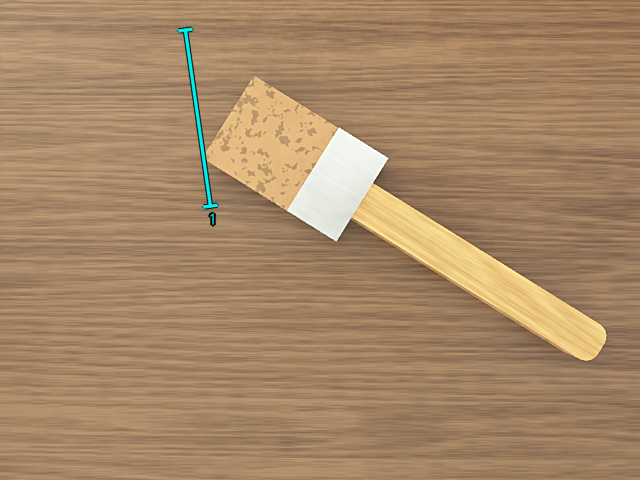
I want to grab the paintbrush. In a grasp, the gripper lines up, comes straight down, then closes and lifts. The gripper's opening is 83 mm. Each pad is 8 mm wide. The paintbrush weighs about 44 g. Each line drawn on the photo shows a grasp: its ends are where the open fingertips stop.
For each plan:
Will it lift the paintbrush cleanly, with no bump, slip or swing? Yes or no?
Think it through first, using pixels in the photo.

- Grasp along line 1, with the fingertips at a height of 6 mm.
Open fingertips: [185, 30] and [210, 206]
Way in: clear.
The fingers overlap it by 6 mm from their tips.
They only catch its edge, so the first finger pushes it aside.
Answer: No
